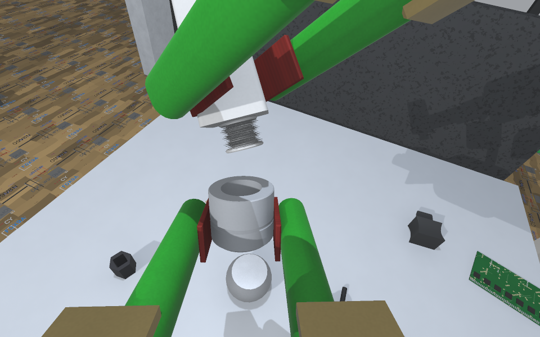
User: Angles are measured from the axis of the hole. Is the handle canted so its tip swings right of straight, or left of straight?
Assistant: Right
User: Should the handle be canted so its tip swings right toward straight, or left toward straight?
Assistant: Left
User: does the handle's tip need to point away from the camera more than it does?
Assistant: yes
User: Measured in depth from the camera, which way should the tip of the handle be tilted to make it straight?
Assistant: Away from the camera
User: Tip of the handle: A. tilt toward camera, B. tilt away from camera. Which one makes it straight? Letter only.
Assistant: B
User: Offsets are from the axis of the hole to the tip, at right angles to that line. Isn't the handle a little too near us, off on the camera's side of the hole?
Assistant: Yes
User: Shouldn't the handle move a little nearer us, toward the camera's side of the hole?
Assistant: No
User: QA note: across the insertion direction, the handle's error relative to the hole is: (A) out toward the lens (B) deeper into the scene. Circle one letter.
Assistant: A
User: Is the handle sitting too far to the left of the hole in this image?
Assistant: No
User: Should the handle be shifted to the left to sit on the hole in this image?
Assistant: Yes
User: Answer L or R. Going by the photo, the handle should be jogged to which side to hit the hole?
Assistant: L
